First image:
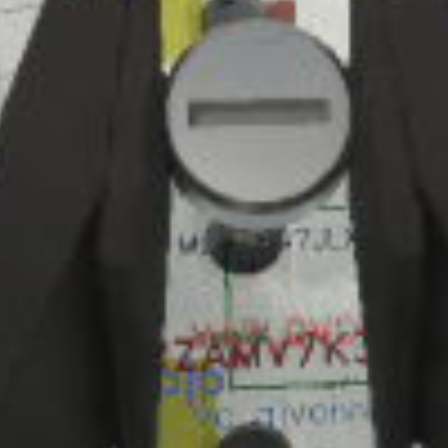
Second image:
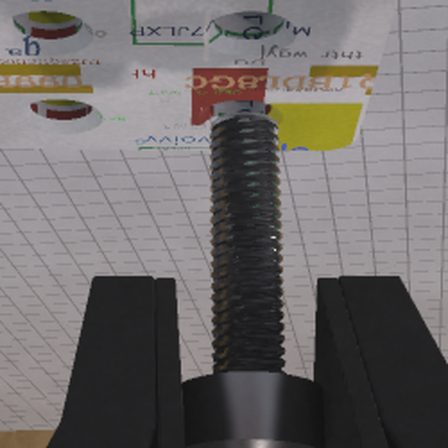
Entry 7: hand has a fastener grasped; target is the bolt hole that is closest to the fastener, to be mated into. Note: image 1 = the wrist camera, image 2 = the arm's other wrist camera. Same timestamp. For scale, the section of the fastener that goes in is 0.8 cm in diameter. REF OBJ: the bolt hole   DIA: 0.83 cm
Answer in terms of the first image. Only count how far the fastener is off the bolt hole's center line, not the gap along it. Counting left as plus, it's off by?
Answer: -0.7 mm
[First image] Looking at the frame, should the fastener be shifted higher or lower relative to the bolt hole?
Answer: Lower
